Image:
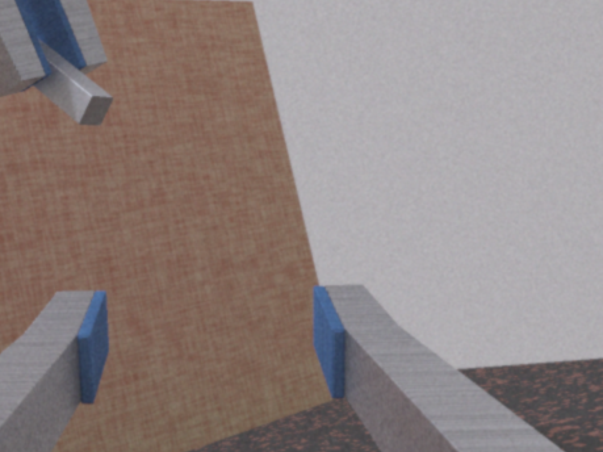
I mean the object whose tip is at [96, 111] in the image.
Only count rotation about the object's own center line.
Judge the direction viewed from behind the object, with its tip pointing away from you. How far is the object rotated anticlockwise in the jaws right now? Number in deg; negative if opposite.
15
